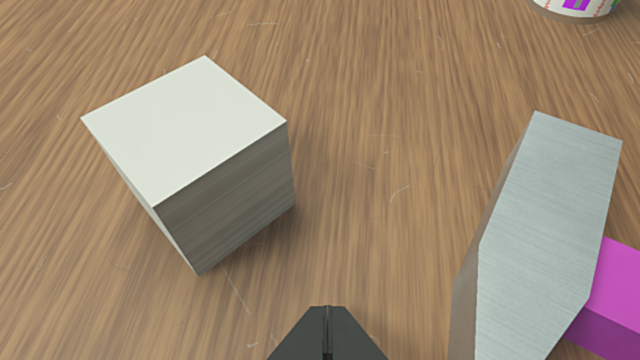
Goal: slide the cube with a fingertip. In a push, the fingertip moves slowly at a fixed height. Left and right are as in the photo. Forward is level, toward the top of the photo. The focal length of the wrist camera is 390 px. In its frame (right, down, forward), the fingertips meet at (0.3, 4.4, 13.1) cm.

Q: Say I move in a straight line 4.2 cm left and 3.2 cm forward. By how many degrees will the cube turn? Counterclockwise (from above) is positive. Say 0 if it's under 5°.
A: -15

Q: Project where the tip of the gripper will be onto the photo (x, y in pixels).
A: (217, 227)

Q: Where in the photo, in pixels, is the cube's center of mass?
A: (201, 165)

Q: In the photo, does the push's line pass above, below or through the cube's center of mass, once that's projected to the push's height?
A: Below it
